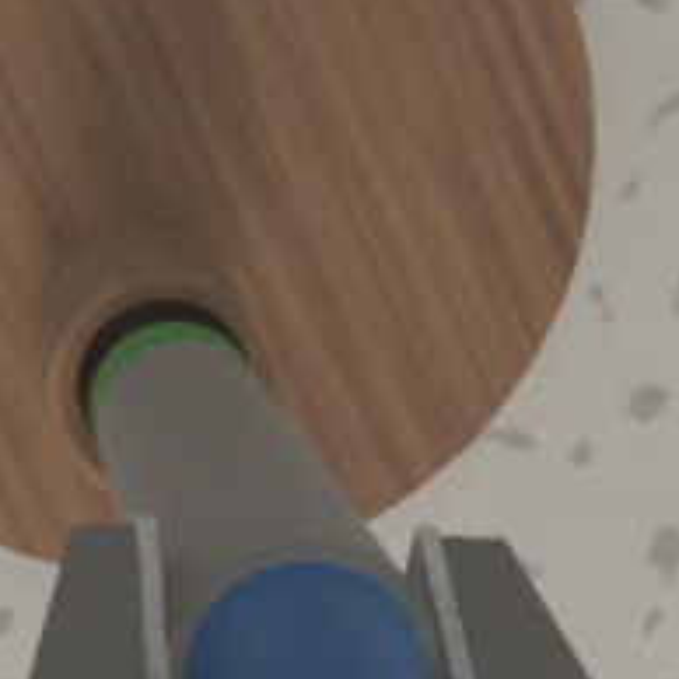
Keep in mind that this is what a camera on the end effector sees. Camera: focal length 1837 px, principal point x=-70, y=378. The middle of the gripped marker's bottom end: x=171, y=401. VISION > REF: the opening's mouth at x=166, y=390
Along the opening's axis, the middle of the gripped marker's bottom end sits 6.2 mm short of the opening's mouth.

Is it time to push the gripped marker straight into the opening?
Yes. It's lined up and straight, so guide it straight in.
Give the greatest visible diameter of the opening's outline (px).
181 px
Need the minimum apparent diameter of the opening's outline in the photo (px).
174 px
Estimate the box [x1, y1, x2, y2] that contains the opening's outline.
[76, 301, 256, 477]
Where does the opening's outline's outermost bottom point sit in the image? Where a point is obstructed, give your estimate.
x=164, y=477
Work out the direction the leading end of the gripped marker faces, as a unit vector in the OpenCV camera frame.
[0.03, -0.20, 0.98]
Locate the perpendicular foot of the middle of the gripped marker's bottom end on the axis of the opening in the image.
x=171, y=401
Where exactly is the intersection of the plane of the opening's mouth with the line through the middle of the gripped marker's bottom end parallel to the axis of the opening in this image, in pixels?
x=166, y=390
